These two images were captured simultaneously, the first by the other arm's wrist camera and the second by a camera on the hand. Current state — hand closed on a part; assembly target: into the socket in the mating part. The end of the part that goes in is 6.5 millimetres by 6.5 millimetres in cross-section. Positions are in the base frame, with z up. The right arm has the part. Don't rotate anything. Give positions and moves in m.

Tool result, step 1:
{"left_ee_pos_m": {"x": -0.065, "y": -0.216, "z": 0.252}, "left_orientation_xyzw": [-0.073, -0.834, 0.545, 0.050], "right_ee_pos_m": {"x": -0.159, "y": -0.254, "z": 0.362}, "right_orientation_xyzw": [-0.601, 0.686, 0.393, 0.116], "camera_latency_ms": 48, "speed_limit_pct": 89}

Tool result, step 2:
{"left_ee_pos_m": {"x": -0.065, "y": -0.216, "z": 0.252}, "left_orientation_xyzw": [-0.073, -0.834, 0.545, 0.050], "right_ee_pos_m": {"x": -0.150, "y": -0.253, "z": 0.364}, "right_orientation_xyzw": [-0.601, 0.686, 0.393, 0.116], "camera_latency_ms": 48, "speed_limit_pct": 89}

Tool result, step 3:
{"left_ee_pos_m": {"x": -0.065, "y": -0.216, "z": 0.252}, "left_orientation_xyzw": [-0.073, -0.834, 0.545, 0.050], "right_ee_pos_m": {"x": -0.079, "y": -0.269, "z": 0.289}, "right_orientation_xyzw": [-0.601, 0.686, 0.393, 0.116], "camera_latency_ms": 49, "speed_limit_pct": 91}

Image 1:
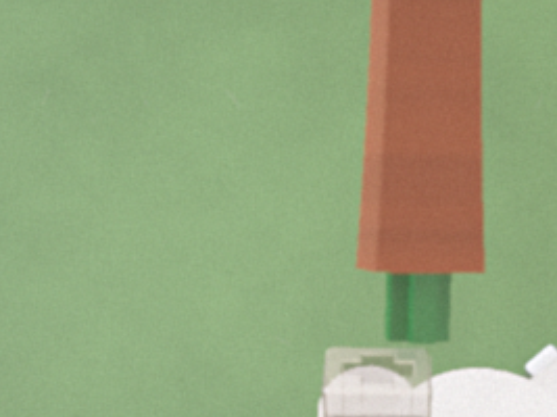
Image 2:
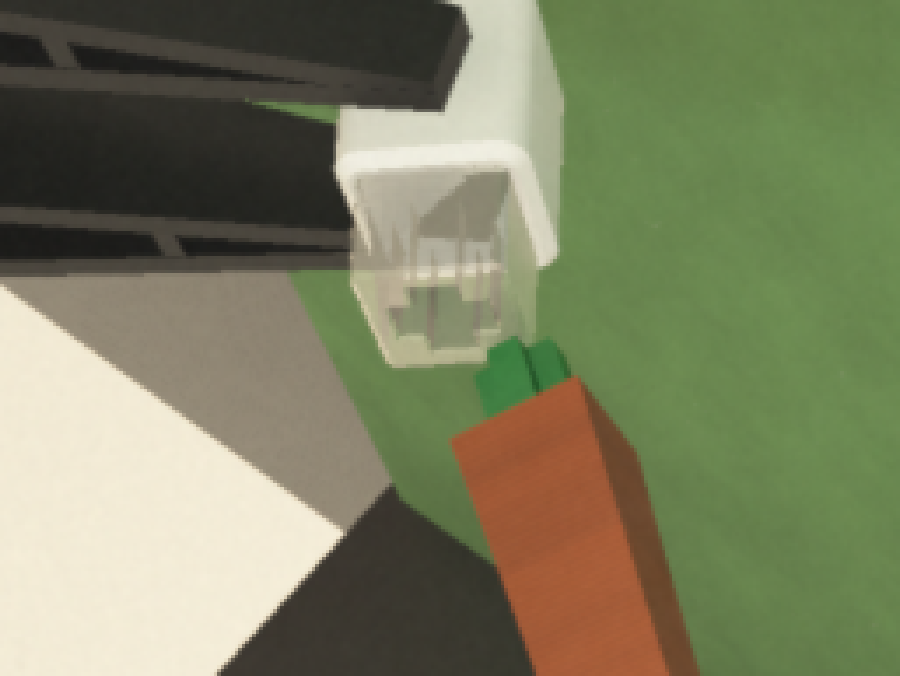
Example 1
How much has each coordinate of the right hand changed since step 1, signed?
{"x": 0.080, "y": -0.015, "z": -0.073}

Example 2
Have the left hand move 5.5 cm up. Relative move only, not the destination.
{"x": 0.000, "y": 0.000, "z": 0.055}
